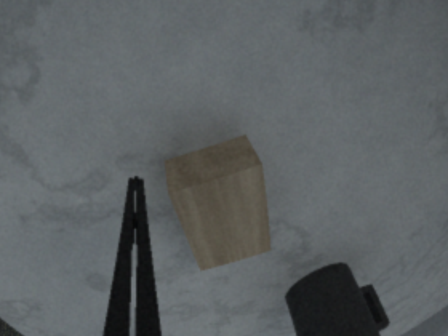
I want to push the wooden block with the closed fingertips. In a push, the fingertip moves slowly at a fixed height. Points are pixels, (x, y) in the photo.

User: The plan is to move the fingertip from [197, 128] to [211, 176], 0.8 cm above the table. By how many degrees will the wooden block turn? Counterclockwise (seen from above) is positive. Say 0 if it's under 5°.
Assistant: 0
